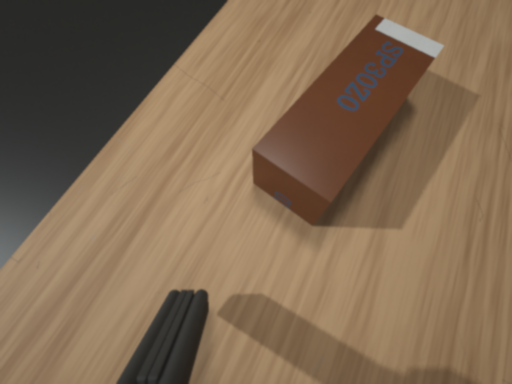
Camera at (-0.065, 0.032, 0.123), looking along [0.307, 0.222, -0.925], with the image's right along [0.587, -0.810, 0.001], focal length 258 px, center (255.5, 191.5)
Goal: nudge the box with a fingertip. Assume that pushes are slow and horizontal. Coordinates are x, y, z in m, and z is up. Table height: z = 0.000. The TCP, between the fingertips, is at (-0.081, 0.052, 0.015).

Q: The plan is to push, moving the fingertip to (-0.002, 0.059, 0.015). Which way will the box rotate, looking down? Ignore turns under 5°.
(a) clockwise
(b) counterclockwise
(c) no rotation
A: a

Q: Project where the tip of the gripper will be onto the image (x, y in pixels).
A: (287, 149)

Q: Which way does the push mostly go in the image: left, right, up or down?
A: up
